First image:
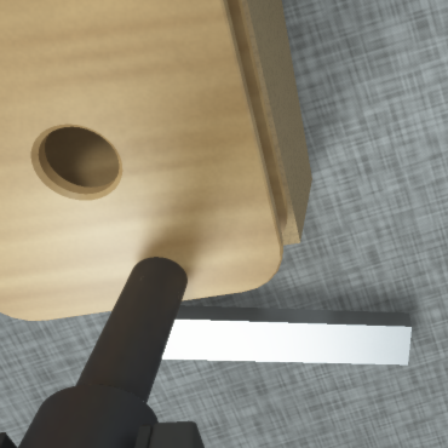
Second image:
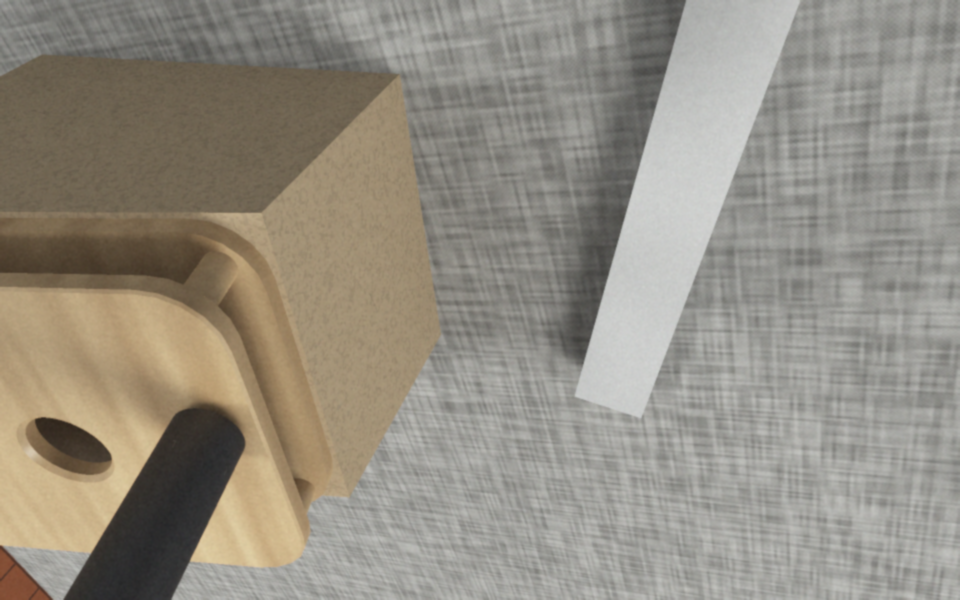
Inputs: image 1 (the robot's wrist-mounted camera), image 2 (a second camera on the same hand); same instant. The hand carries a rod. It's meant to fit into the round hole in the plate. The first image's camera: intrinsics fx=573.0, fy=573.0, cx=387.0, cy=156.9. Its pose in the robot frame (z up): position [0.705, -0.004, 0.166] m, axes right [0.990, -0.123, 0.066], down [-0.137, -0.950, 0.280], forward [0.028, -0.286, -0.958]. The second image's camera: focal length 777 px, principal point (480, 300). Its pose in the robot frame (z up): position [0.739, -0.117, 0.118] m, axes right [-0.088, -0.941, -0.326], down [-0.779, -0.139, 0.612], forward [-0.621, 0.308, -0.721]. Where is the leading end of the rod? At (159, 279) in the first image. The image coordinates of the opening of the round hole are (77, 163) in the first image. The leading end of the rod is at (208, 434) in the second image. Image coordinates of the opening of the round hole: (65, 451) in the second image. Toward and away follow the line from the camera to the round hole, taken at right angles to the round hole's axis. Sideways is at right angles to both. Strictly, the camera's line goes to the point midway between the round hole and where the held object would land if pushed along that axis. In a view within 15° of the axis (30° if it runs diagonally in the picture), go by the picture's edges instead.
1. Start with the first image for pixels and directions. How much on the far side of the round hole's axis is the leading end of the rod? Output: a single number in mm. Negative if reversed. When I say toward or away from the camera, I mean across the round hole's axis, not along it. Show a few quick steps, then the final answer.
The first image: tip at (159, 279), round hole at (77, 163)
The second image: tip at (208, 434), round hole at (65, 451)
Let g be the gap along the axis, d the offset away from the first image's camera, and s the offset to the right in the first image
s ≈ 22.2 mm
In the first image it looks 9.5 mm out along the axis: 0.58 g + 0.81 d - 0.14 s = 9.5
In the second image it looks -10.2 mm out along the axis: 0.87 g - 0.02 d - 0.49 s = -10.2
Solving: g = 1.1 mm, d = 14.8 mm
Answer: 14.8
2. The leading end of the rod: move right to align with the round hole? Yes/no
no
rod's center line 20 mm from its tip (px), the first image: (126, 358)
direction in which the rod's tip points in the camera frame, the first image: [-0.09, -0.45, 0.89]
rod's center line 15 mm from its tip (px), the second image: (157, 527)
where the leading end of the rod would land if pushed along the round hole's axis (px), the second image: (211, 428)
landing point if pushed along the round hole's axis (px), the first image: (161, 275)
